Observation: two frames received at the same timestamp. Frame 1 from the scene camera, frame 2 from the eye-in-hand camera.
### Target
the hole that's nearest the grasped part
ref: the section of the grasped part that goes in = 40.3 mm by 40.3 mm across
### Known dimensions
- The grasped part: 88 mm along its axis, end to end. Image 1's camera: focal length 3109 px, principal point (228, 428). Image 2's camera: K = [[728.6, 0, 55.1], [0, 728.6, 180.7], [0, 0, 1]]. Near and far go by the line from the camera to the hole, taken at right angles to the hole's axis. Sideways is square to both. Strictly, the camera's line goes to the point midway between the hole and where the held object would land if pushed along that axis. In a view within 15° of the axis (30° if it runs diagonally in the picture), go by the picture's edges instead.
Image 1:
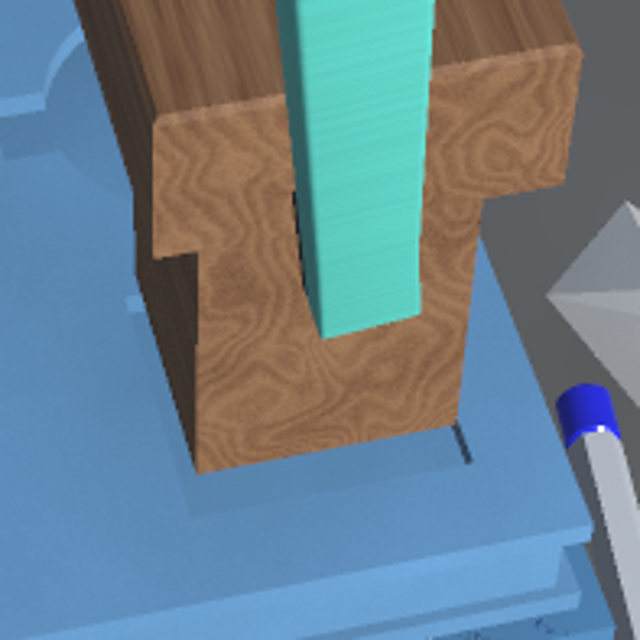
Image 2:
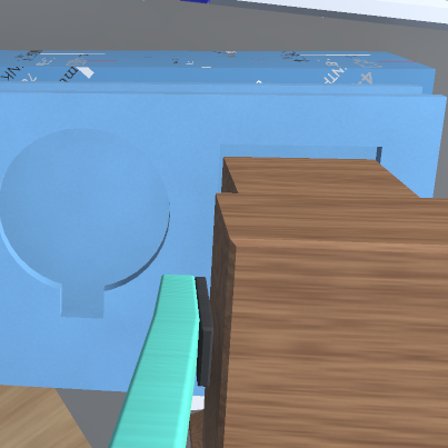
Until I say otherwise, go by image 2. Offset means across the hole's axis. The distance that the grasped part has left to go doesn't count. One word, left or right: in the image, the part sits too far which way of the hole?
left
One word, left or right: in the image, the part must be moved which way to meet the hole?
right
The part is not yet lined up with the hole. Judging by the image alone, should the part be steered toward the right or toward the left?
Toward the right
